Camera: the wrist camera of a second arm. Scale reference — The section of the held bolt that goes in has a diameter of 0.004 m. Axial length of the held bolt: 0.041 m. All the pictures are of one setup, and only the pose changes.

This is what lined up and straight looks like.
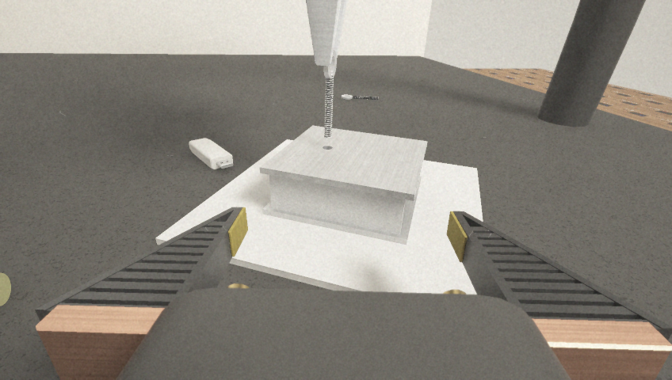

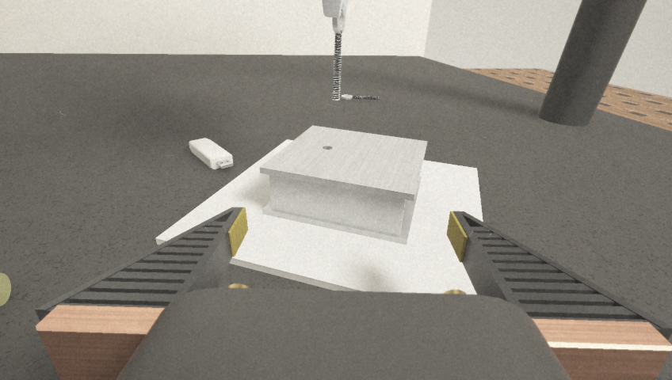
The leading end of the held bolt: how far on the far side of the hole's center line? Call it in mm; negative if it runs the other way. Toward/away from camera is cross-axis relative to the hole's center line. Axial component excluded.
+0.3

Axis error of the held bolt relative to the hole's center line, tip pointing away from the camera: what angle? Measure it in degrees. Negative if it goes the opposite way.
-3
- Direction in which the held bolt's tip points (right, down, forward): [-0.03, 0.90, 0.43]
